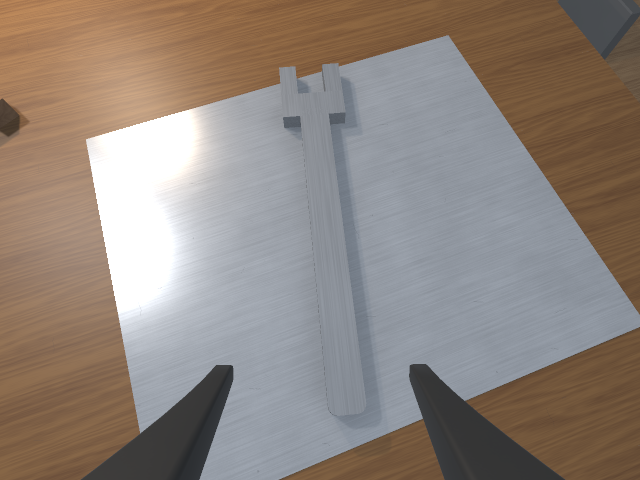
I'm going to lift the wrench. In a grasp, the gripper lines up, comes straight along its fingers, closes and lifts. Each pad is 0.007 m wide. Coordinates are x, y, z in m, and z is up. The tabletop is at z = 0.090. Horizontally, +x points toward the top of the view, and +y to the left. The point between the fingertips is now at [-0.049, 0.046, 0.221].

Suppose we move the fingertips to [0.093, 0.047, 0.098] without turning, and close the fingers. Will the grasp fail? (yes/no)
no

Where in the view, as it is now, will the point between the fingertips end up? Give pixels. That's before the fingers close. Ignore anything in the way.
[318, 198]

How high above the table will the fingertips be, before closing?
0.008 m
